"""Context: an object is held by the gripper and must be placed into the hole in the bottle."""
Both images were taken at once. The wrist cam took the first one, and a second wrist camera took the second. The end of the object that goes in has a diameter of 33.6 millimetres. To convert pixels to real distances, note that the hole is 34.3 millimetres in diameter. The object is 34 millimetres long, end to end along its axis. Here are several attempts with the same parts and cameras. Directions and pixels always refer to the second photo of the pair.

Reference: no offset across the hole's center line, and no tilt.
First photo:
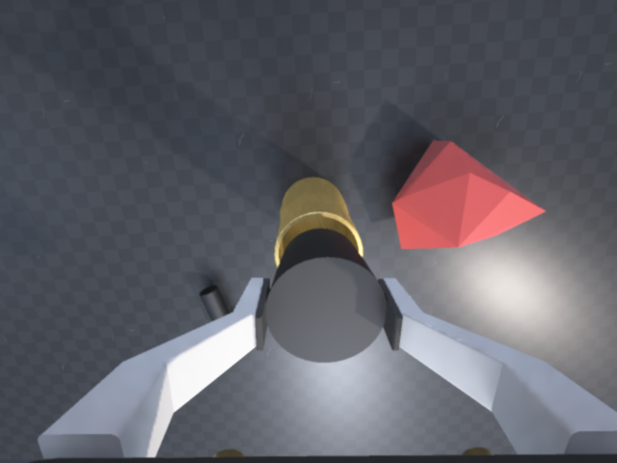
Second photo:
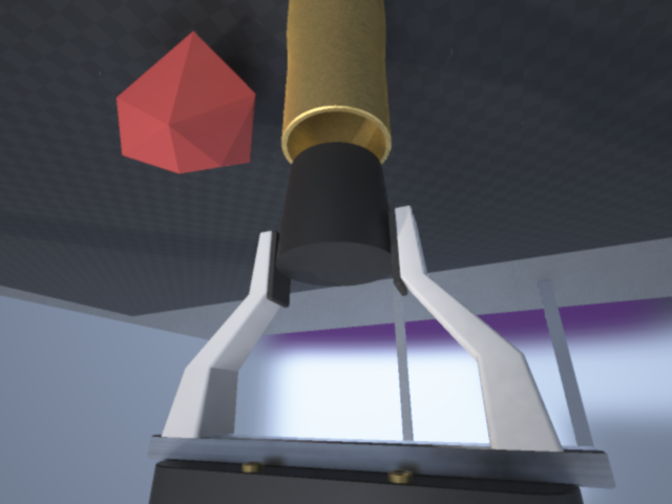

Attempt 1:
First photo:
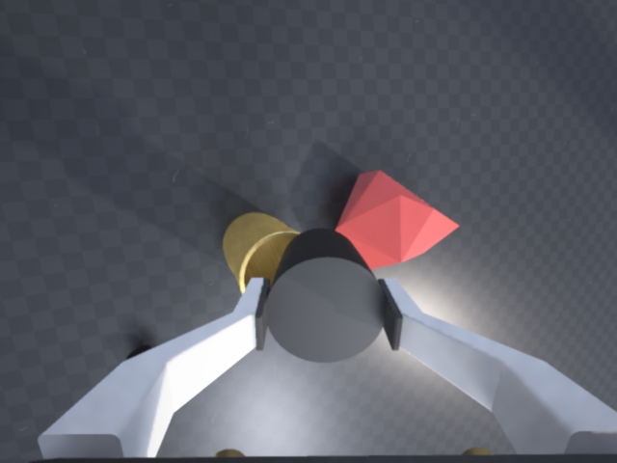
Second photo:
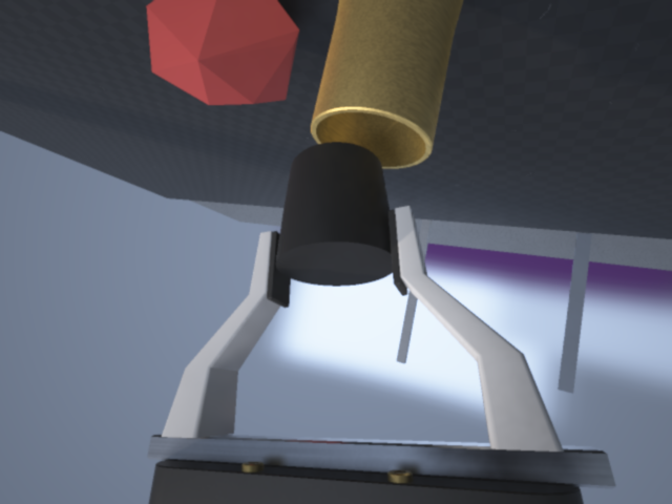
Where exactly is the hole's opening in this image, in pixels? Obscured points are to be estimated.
(369, 143)

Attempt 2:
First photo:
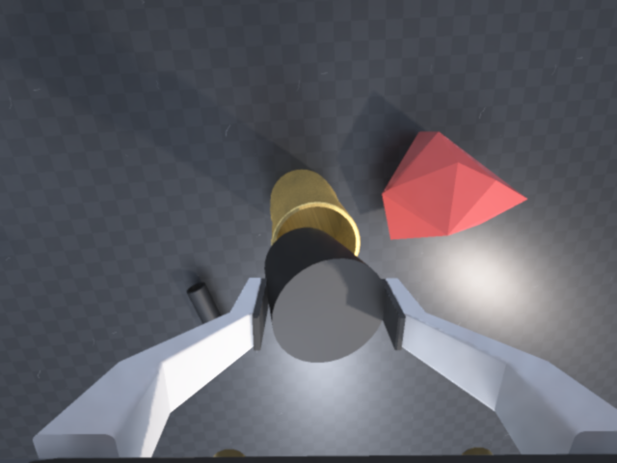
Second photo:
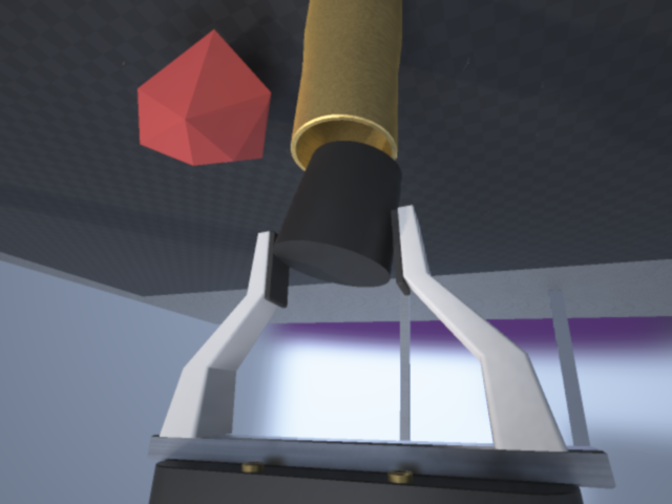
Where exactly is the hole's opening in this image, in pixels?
(343, 155)

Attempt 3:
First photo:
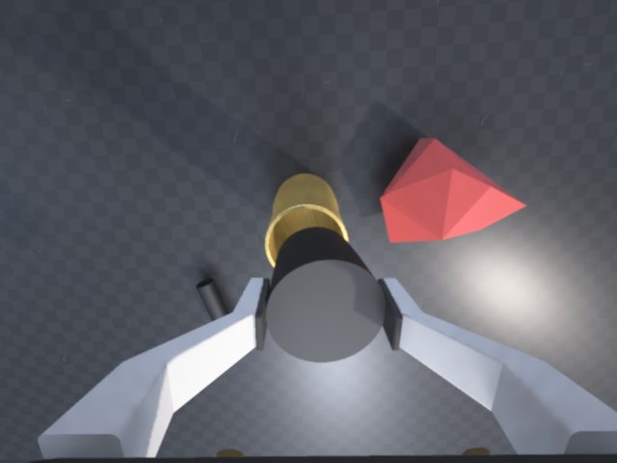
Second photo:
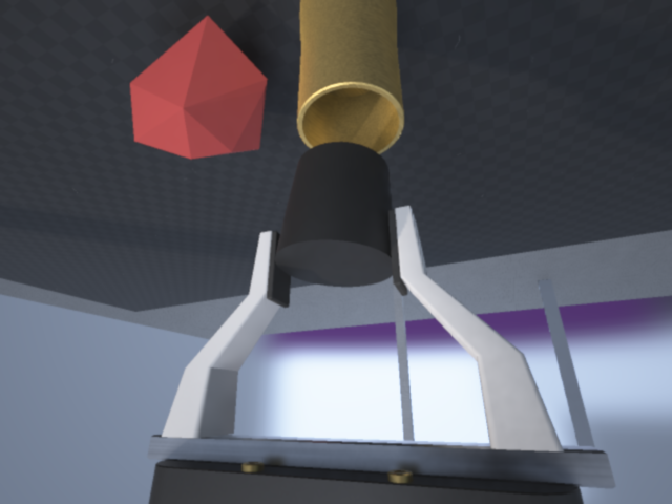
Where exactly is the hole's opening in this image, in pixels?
(350, 127)

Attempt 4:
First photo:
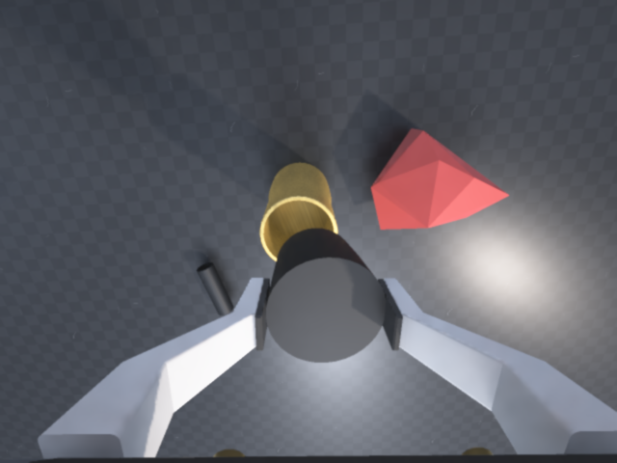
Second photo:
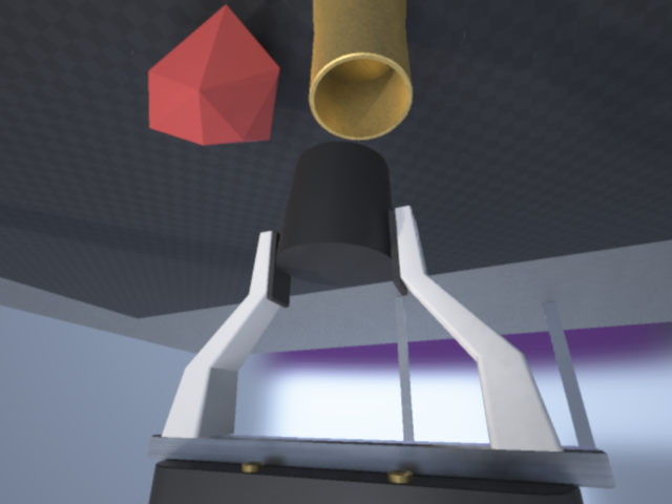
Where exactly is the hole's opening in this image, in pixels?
(360, 102)

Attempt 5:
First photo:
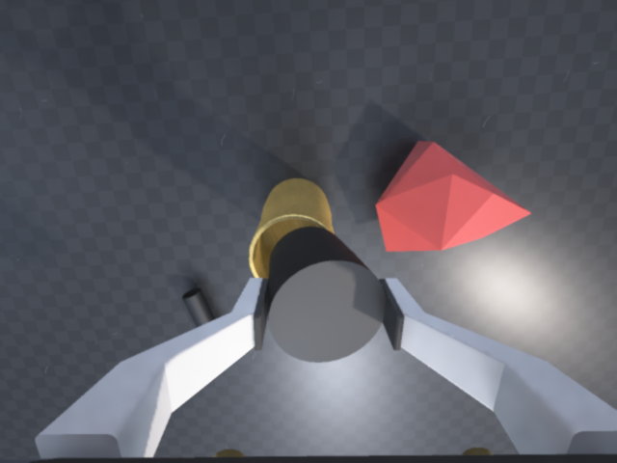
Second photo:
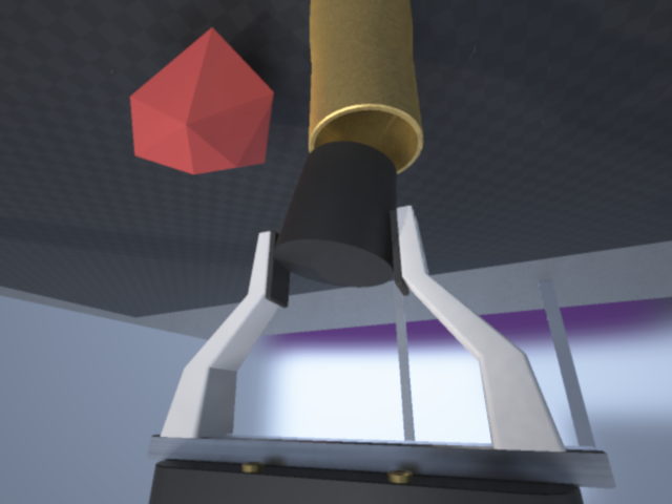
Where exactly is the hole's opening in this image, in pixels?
(365, 149)
